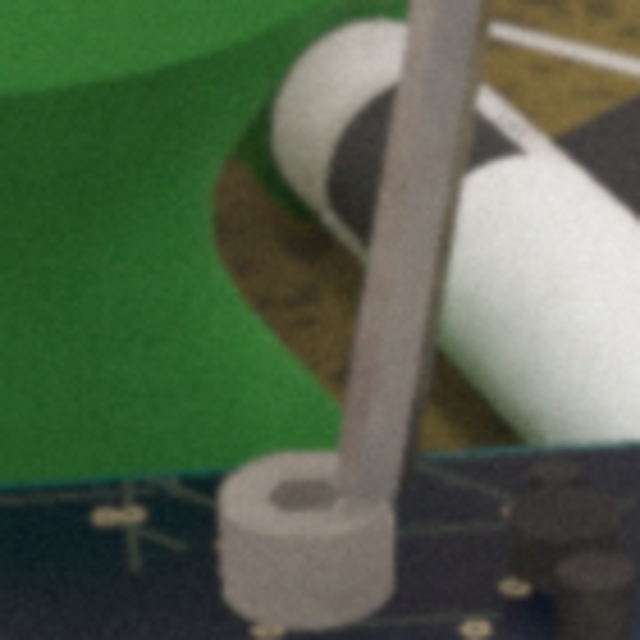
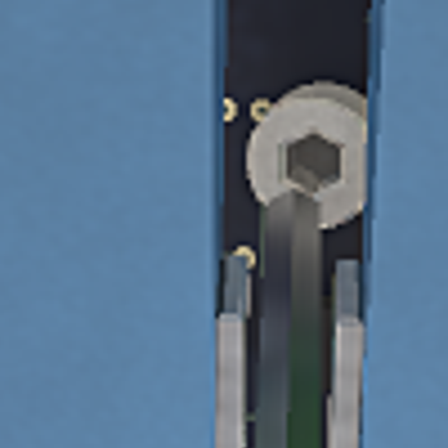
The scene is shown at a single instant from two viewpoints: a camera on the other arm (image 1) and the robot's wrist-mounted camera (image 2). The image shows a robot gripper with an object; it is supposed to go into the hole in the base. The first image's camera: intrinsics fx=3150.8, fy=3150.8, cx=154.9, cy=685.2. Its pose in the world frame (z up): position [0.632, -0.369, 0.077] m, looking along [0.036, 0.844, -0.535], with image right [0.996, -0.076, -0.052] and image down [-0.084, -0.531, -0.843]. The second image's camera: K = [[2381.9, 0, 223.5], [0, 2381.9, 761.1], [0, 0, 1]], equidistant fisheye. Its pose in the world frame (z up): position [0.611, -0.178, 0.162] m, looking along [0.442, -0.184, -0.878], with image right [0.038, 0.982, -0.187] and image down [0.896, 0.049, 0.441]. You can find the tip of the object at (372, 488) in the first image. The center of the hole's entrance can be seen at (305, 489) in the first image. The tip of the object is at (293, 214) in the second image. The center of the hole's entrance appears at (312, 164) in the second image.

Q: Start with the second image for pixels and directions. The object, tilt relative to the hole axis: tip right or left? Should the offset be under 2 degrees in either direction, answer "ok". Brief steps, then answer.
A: Tip at (293, 214)
30 mm back along its center line: (288, 403)
If it were straight, that would be at (218, 321)
The difference has a component of 68.2 px right
At about 15.35 px/mm, that's 68.2 / 15.35 = 4.4 mm
Its tail end leans asin(4.4 / 30) = 8° that way, so its tip points left
So: left
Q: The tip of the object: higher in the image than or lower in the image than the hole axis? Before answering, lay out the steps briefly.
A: Tip at (293, 214), hole at (312, 164)
Gap along the axis ≈ 0.5 mm
Pushed straight in, it lands at (294, 212)
Its miss has a component of 49.1 px down in the image
Scale that way ≈ 12.8 px/mm
Offset = 49.1 / 12.8 = 3.8 mm
So: lower
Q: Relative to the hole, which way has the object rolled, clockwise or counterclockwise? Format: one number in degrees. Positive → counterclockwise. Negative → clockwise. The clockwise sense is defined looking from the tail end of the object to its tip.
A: -3
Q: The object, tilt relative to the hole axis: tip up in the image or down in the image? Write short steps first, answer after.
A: Tip at (293, 214)
30 mm back along its center line: (288, 403)
If it were straight, that would be at (218, 321)
The difference has a component of 82.6 px down in the image
At about 14.81 px/mm, that's 82.6 / 14.81 = 5.6 mm
Its tail end leans asin(5.6 / 30) = 11° that way, so its tip points up in the image
So: up
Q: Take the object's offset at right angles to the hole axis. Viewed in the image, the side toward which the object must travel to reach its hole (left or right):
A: Right
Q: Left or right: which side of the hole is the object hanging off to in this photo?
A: left
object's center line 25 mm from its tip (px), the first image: (442, 67)
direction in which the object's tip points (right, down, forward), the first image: [-0.13, 0.91, 0.39]
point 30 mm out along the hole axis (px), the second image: (240, 262)
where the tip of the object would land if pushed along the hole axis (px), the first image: (372, 496)
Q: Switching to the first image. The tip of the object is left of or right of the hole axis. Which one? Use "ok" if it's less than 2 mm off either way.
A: right
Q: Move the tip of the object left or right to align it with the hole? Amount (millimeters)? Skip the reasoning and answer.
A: left, 3.9 mm
